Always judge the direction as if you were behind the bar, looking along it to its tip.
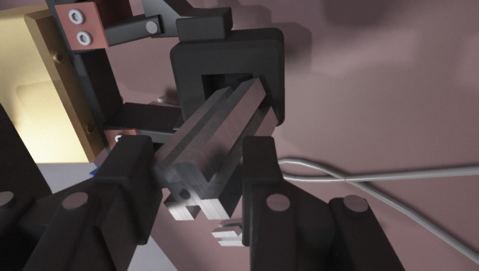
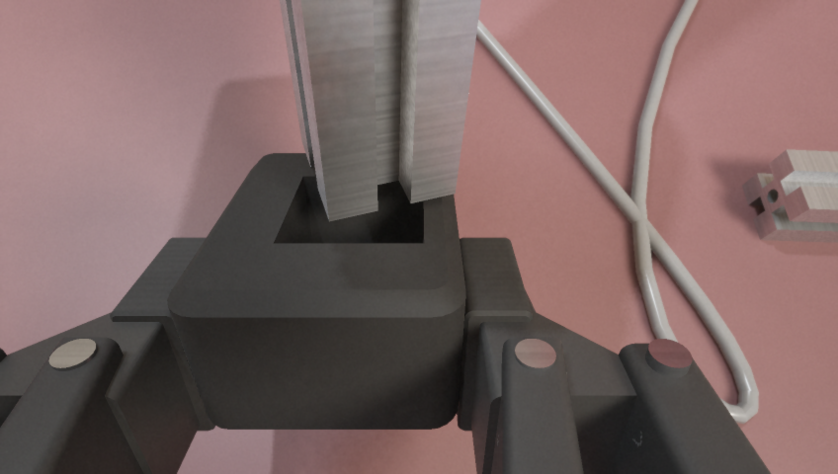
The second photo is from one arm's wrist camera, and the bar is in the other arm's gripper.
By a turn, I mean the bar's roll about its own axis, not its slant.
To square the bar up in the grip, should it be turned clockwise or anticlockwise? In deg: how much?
26.7° clockwise
